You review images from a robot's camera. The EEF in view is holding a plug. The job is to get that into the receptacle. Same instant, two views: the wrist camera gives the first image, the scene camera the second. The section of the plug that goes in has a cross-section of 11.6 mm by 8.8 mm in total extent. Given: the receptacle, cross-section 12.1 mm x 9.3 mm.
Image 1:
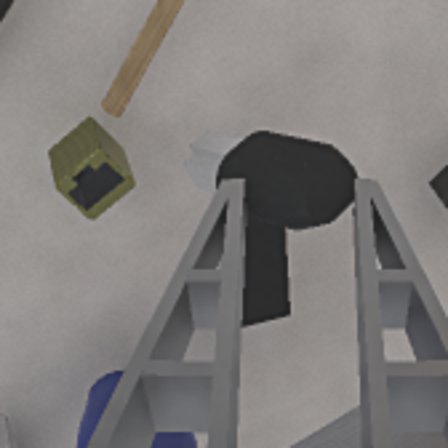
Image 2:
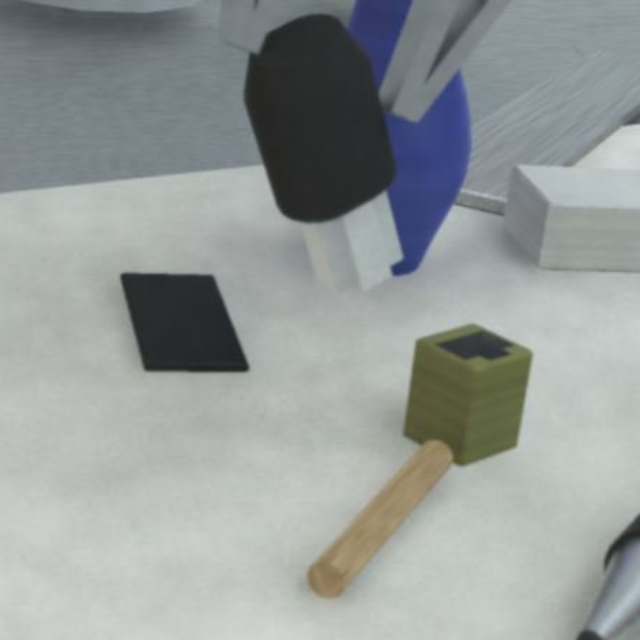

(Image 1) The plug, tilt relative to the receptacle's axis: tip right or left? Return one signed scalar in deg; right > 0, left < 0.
-24.6
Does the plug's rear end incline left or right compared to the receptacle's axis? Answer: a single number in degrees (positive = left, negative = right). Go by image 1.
-24.6
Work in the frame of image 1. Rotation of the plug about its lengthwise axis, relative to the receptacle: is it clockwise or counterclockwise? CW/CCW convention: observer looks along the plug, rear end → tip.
clockwise
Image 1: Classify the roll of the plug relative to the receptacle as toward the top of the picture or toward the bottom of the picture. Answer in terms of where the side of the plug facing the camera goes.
up
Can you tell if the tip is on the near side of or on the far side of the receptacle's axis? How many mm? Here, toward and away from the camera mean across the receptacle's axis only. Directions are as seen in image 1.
6.4 mm to the near side
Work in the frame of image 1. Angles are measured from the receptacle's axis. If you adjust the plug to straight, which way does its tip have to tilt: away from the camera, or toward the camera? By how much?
Toward the camera, 10.2 degrees
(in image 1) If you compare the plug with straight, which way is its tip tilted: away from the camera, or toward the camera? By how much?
Away from the camera, 10.2 degrees
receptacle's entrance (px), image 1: (96, 186)
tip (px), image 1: (208, 159)
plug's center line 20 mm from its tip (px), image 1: (265, 174)
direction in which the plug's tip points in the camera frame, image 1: [-0.64, -0.20, 0.74]
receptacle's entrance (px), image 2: (474, 344)
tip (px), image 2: (359, 268)
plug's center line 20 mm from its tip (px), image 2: (329, 159)
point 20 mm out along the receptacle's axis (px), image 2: (493, 227)
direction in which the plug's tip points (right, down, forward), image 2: [0.23, 0.70, 0.68]
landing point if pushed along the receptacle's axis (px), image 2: (347, 372)
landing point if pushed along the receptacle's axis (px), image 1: (189, 123)
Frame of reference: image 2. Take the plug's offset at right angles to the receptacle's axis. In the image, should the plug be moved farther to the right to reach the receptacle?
Yes
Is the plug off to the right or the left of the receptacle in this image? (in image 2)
The left
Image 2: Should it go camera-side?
No.
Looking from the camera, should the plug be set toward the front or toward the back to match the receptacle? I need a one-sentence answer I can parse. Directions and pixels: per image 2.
It should be set toward the back.
